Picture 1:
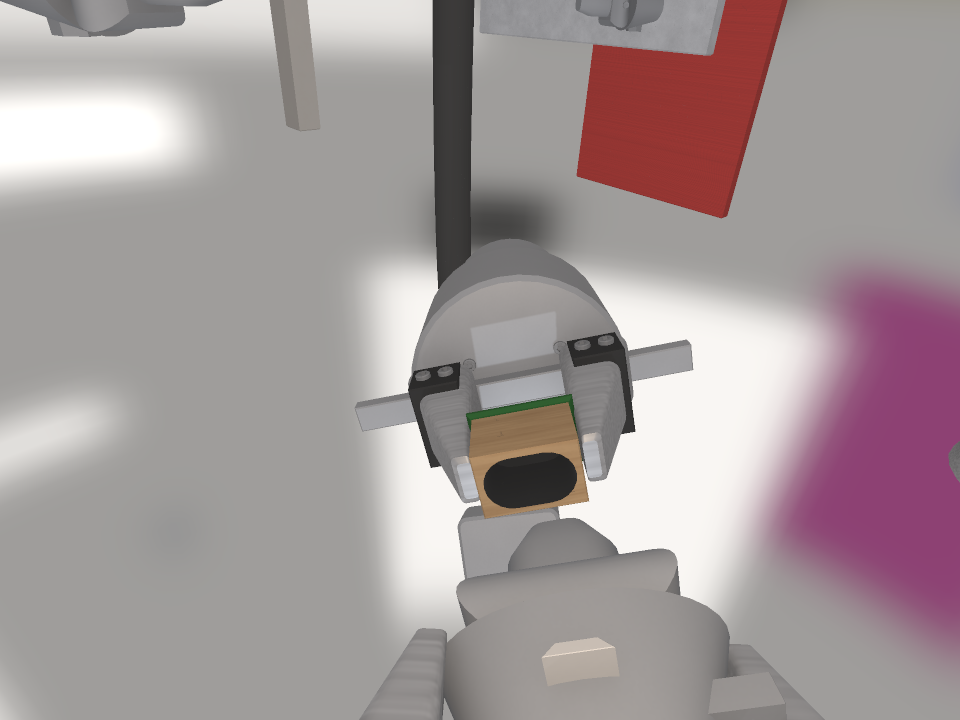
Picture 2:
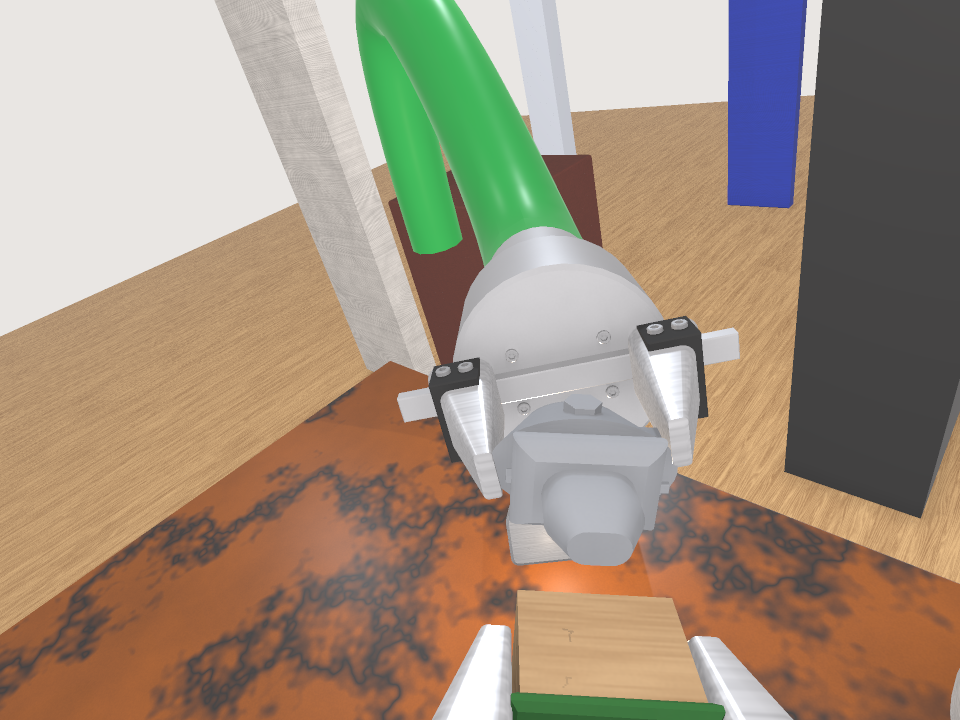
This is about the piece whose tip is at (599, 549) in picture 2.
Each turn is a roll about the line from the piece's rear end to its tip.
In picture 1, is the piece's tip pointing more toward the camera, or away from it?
away

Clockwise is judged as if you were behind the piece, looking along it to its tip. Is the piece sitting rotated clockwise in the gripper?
no

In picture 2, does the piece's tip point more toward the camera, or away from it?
toward

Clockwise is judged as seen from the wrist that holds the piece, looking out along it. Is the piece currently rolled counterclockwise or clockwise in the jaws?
counterclockwise
